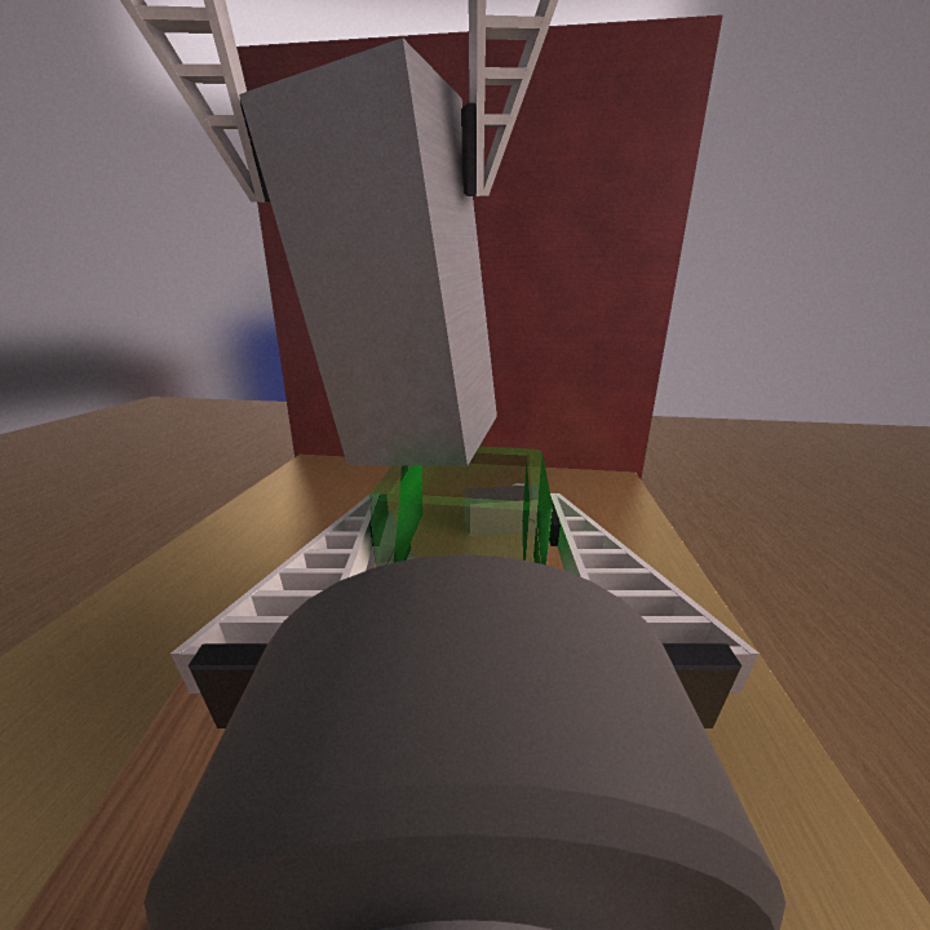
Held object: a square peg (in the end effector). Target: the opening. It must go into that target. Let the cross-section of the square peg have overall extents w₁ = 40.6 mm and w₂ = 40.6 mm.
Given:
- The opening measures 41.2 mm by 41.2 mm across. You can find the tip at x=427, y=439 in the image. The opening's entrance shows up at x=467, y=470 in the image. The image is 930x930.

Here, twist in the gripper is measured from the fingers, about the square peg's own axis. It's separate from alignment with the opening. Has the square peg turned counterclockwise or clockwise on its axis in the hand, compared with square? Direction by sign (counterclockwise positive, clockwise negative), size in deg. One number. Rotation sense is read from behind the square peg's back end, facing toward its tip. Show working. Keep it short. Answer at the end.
Across its tip, its midline runs from x=376, y=439 to x=484, y=438
Square in the fingers, that would run from x=369, y=450 to x=484, y=428
So it's rolled about 26° clockwise
Answer: -26
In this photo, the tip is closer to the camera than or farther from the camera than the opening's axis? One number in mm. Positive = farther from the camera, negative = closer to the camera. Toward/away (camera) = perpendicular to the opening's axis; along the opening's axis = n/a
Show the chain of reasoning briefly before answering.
Tip at x=427, y=439, opening at x=467, y=470
Gap along the axis ≈ 9.1 mm
Pushed straight in, it lands at x=428, y=463
Its miss has a component of 7.4 px farther from the camera
Scale that way ≈ 1.05 px/mm
Offset = 7.4 / 1.05 = 7.0 mm
Answer: 7.0
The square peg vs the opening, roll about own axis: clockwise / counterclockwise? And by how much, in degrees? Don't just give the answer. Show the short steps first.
Across its tip, its midline runs from x=376, y=439 to x=484, y=438
Matched to the opening, that would run from x=372, y=443 to x=485, y=433
So it's rolled about 10° clockwise
Answer: clockwise, 10 degrees
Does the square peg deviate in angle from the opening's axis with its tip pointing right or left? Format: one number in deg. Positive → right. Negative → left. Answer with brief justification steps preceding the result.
Tip at x=427, y=439
50 mm back along its center line: x=398, y=284
If it were straight, that would be at x=424, y=282
The difference has a component of 25.5 px left
At about 3.34 px/mm, that's 25.5 / 3.34 = 7.6 mm
Its back end leans asin(7.6 / 50) = 9° that way, so its tip points right
Answer: 9
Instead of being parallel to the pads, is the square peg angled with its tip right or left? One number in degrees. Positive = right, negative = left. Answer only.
5
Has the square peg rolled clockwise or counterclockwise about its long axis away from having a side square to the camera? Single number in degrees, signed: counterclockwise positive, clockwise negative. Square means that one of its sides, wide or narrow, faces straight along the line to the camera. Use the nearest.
-25
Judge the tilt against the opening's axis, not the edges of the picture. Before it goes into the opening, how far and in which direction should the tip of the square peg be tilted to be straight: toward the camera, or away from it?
4° toward the camera
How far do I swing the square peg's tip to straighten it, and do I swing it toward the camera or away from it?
4°, toward the camera
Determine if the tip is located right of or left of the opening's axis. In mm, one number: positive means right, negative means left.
-13.7
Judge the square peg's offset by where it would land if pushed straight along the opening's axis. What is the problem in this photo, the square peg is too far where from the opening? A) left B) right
A
